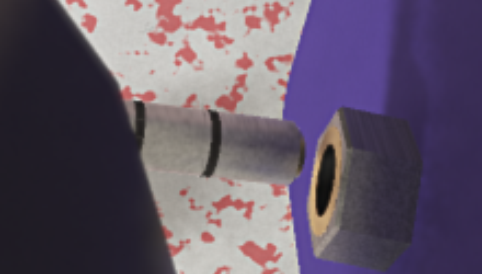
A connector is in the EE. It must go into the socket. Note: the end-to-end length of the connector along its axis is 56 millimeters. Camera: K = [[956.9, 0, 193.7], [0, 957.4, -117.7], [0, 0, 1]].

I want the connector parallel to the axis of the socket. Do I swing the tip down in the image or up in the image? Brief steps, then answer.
Tip at (297, 154)
10 mm back along its center line: (202, 142)
If it were straight, that would be at (200, 133)
The difference has a component of 8.3 px down in the image
At about 10.42 px/mm, that's 8.3 / 10.42 = 0.8 mm
Its tail end leans asin(0.8 / 10) = 5° that way, so its tip points up in the image
Answer: Down

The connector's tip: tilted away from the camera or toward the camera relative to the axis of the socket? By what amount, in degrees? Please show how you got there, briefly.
If it were straight, the connector would be seen about 77° from end-on
It's seen about 70° from end-on
Its tail end leans 77 - 70 = 7° toward the camera, so its tip points away from the camera
Answer: Away, 7°

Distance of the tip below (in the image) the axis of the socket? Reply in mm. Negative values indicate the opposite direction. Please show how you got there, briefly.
Tip at (297, 154), socket at (325, 180)
Gap along the axis ≈ 2.6 mm
Pushed straight in, it lands at (322, 159)
Its miss has a component of 19.8 px up in the image
Scale that way ≈ 10.45 px/mm
Offset = 19.8 / 10.45 = 1.9 mm
Answer: -1.9
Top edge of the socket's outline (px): (331, 143)
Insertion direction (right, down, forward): [0.97, 0.22, 0.06]
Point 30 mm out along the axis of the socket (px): (22, 117)
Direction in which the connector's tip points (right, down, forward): [0.96, 0.17, 0.21]
